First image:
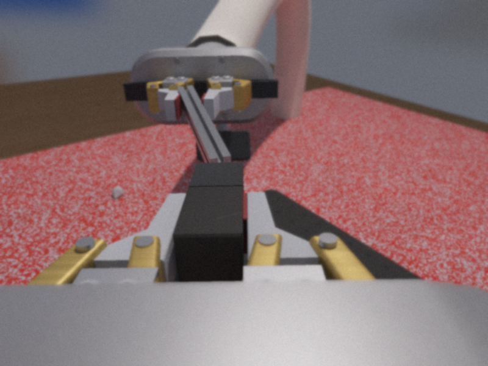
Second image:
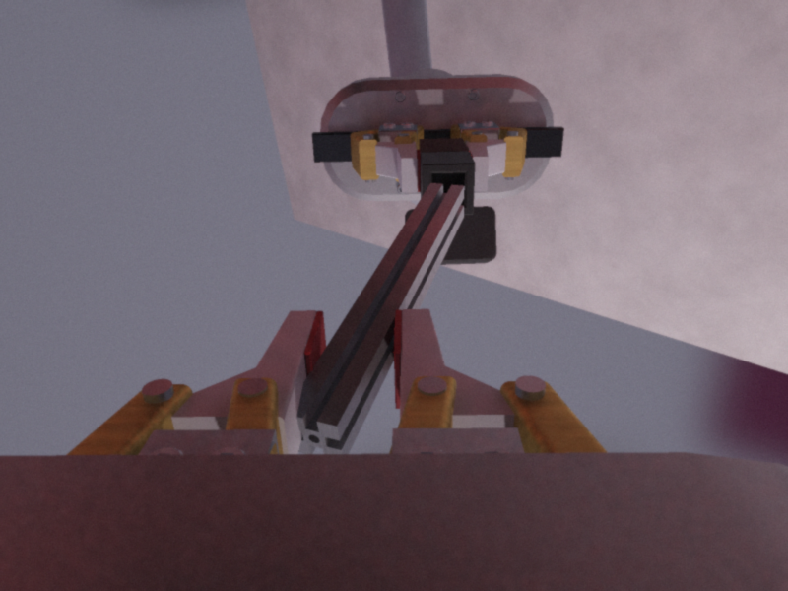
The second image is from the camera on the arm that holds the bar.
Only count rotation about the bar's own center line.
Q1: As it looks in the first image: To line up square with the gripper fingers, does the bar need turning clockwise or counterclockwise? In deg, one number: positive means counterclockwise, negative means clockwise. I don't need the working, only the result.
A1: 2
